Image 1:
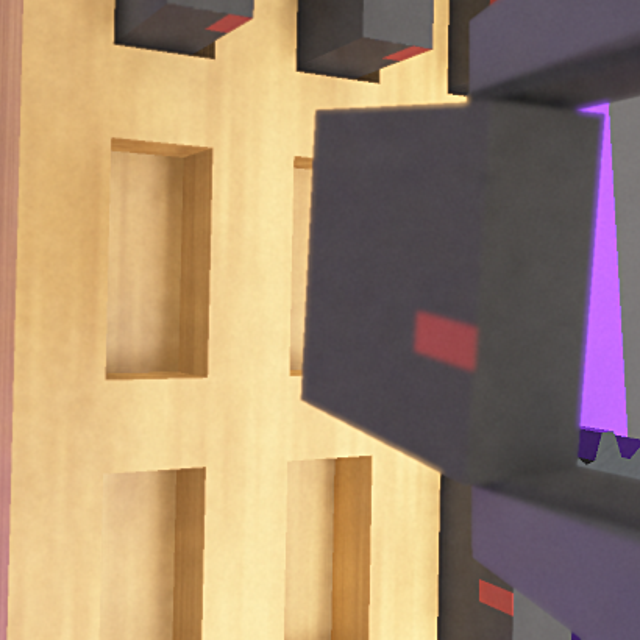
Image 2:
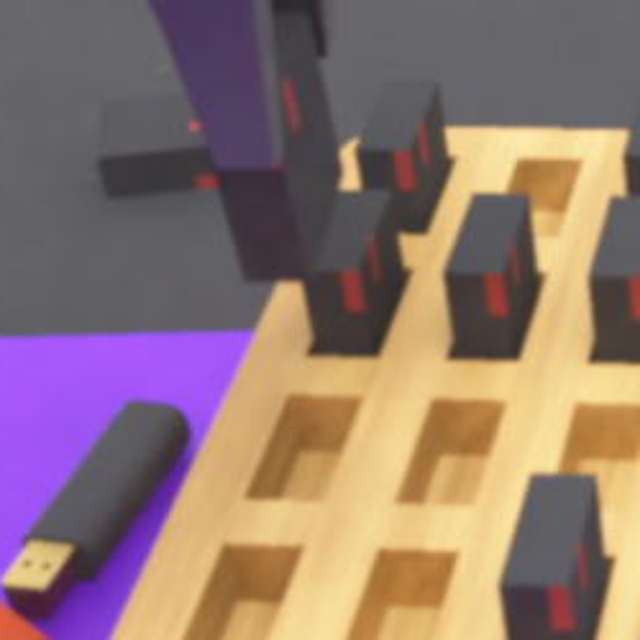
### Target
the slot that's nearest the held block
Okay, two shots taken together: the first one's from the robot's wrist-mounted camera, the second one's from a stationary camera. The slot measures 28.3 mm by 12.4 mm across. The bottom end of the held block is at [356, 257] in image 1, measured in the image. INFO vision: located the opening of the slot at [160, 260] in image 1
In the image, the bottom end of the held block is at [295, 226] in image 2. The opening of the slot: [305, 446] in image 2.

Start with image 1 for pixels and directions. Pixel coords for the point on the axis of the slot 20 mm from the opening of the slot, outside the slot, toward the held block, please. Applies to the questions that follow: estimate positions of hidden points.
[221, 255]

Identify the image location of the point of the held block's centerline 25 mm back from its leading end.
[522, 293]

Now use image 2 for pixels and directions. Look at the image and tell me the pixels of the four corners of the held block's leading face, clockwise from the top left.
[279, 172], [344, 172], [312, 282], [244, 282]

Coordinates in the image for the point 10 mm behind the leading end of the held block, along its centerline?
[280, 168]

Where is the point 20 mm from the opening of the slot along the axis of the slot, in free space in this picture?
[282, 336]

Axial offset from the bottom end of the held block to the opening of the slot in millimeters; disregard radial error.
39 mm

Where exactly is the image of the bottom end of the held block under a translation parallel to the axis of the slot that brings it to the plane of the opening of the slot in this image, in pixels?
[339, 449]

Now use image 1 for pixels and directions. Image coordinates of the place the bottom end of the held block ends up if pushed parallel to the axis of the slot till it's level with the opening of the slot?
[206, 266]

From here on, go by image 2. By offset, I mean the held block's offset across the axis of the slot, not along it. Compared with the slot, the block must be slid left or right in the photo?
Left

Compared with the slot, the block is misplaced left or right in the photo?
Right

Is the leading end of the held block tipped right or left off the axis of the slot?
right

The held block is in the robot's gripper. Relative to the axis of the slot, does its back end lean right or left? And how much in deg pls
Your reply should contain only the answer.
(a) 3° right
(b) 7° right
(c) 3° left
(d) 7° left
c

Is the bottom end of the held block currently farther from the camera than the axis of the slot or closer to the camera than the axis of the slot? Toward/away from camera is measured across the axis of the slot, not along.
closer

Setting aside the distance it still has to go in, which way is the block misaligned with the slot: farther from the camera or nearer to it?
Nearer

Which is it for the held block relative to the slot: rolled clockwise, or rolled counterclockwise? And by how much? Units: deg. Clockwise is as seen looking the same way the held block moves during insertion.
counterclockwise, 2°

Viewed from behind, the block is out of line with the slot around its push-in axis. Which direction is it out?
Counterclockwise

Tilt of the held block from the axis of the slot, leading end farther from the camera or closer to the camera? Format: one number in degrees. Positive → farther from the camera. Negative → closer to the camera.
7

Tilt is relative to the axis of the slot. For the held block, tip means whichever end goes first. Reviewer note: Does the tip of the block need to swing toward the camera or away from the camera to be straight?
The tip needs to swing 7° toward the camera.
